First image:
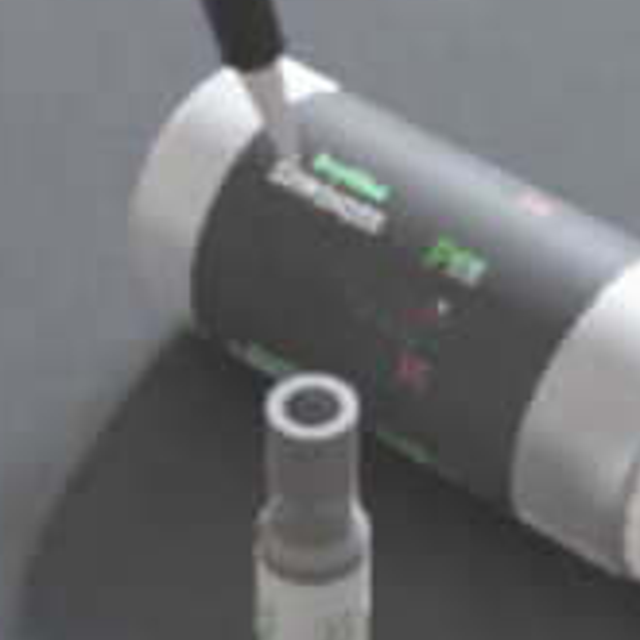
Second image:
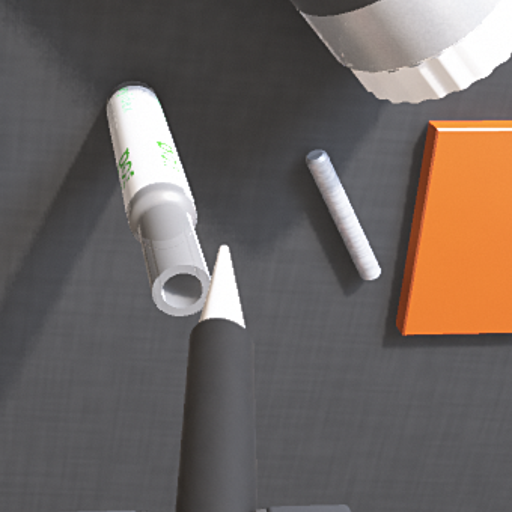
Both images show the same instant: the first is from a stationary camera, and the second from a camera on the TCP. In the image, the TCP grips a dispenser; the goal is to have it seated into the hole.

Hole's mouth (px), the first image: (312, 406)
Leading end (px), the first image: (294, 169)
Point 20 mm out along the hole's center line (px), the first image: (312, 306)
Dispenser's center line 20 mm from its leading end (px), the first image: (260, 68)
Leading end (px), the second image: (223, 248)
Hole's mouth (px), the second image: (182, 290)
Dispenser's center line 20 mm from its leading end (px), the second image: (221, 327)
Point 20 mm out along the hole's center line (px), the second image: (201, 359)
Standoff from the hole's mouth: 22.9 mm
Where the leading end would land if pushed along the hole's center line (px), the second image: (198, 181)
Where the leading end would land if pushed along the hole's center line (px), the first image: (295, 284)
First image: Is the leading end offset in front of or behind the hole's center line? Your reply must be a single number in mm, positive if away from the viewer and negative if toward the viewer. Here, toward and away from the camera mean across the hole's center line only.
26.8
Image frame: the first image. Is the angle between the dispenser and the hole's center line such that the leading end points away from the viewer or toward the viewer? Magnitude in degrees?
2.9° away
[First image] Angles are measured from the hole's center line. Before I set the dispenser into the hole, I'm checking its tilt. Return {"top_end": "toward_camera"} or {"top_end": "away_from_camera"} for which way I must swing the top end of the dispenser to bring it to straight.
{"top_end": "away_from_camera"}
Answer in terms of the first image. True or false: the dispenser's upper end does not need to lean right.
false
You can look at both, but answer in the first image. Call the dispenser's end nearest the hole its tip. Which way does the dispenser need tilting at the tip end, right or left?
Left
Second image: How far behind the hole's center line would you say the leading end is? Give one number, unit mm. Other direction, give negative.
-24.9
